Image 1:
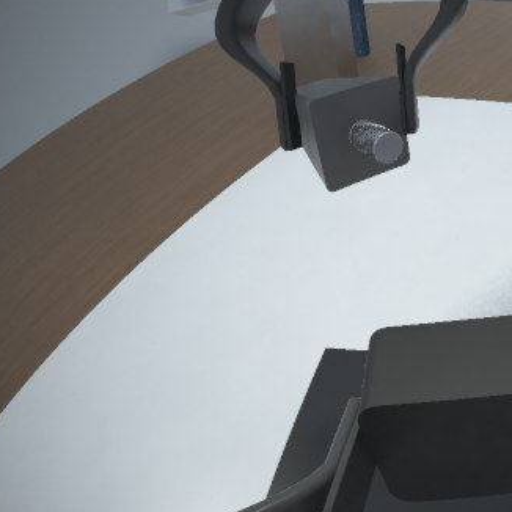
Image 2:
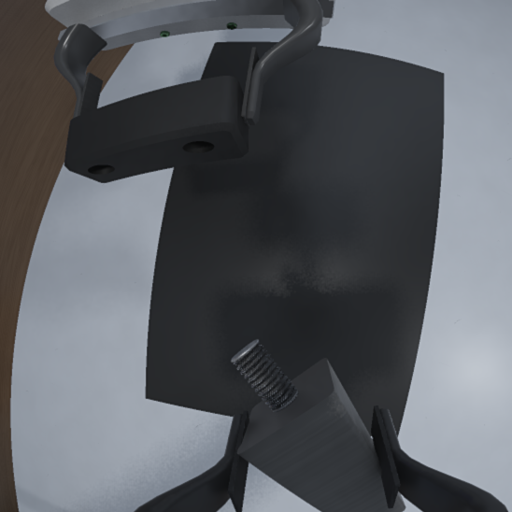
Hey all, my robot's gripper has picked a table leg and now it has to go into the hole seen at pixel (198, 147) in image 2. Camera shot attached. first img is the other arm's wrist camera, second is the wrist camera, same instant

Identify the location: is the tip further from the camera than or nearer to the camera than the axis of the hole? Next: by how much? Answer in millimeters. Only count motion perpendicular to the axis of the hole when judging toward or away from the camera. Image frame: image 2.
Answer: nearer, 23.6 mm

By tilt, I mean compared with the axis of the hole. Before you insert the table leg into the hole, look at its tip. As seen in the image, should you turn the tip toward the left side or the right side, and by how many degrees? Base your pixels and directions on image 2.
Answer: The right side, 33 degrees

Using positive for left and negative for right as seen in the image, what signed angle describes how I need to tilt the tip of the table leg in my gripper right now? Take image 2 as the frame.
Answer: -33°

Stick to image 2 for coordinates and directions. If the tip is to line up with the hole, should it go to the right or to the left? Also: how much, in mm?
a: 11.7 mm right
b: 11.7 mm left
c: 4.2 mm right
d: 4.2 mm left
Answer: b

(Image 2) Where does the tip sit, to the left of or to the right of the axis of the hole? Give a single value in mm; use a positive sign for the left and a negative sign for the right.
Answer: -11.7
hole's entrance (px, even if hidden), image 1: (455, 361)
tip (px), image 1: (388, 147)
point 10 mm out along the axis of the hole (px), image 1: (455, 328)
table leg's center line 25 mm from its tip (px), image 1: (355, 129)
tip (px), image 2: (243, 349)
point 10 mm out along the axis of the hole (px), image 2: (197, 173)
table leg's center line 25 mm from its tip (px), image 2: (298, 416)
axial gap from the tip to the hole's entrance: 67.3 mm
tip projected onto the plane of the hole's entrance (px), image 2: (236, 115)
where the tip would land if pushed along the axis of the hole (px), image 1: (345, 293)

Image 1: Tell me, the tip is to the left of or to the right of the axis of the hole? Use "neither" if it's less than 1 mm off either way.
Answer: left

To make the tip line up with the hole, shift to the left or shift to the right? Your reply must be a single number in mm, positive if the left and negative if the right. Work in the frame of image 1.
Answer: -22.4

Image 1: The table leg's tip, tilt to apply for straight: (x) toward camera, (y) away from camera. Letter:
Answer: y

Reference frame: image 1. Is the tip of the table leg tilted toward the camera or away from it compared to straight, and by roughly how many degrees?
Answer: Toward the camera, 11°
